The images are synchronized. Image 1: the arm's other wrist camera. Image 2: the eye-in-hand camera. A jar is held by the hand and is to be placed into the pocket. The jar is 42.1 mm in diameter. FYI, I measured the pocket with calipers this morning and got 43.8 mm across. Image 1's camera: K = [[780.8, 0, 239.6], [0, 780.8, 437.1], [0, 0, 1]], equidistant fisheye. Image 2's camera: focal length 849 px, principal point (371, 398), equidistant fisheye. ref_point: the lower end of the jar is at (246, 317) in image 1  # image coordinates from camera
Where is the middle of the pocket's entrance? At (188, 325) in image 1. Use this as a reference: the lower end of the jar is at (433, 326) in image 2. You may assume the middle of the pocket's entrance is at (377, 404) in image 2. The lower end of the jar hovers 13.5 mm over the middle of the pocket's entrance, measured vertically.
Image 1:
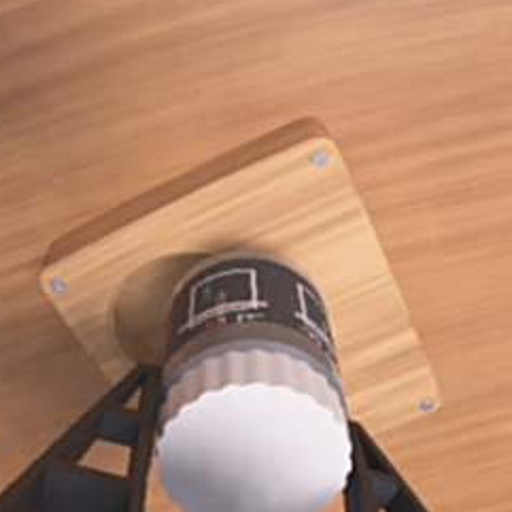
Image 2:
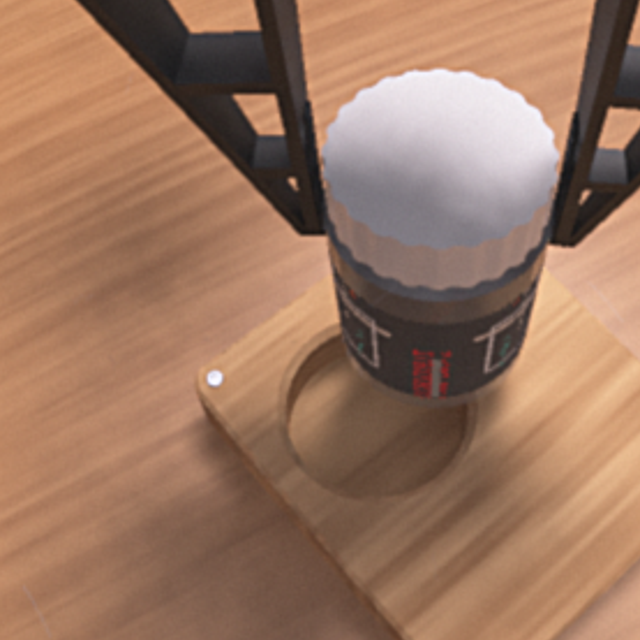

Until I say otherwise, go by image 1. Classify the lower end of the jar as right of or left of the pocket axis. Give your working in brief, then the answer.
Leading end at (246, 317), pocket at (188, 325)
Gap along the axis ≈ 13.5 mm
Pushed straight in, it lands at (243, 292)
Its miss has a component of 57.0 px right
Scale that way ≈ 3.52 px/mm
Offset = 57.0 / 3.52 = 16.2 mm
=> right
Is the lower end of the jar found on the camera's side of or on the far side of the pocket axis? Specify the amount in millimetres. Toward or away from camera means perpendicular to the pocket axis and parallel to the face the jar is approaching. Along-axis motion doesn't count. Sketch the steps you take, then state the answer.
Image 1: leading end at (246, 317), pocket at (188, 325)
Image 2: leading end at (433, 326), pocket at (377, 404)
Let g be the gap along the axis, d the offset away from image 1's camera, and s the offset to the right in image 1
s ≈ 16.2 mm
In image 1 it looks -1.7 mm out along the axis: 0.53 g + 0.84 d - 0.06 s = -1.7
In image 2 it looks 18.7 mm out along the axis: 0.37 g - 0.86 d + 0.35 s = 18.7
Solving: g = 13.5 mm, d = -9.4 mm
=> camera's side, 9.4 mm
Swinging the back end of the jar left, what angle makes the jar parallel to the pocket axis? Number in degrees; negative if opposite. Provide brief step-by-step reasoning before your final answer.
Leading end at (246, 317)
50 mm back along its center line: (251, 431)
If it were straight, that would be at (264, 439)
The difference has a component of 12.0 px left
At about 4.65 px/mm, that's 12.0 / 4.65 = 2.6 mm
Its back end leans asin(2.6 / 50) = 3° that way, so its leading end points right
=> -3
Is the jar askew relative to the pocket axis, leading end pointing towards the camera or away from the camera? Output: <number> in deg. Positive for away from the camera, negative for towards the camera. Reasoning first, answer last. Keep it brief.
If it were straight, the jar would be seen about 32° from end-on
It's seen about 29° from end-on
Its back end leans 32 - 29 = 3° towards the camera, so its leading end points away from the camera
=> 3
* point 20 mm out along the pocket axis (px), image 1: (189, 365)
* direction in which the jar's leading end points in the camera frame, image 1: [-0.01, -0.61, 0.79]
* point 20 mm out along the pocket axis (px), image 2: (380, 370)
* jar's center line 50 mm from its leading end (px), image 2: (439, 191)
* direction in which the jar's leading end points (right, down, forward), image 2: [0.04, 0.41, 0.91]
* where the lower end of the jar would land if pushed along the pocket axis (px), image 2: (428, 352)
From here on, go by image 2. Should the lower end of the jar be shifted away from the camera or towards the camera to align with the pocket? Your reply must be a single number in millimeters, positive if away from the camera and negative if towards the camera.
-15.5
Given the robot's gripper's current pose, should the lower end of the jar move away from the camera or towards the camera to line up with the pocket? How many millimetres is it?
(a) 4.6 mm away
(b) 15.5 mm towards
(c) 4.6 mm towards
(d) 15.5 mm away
b
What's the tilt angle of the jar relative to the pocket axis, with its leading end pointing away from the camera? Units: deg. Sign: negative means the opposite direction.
-1
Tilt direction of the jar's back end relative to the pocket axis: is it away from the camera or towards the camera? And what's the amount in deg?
away, 1 degree
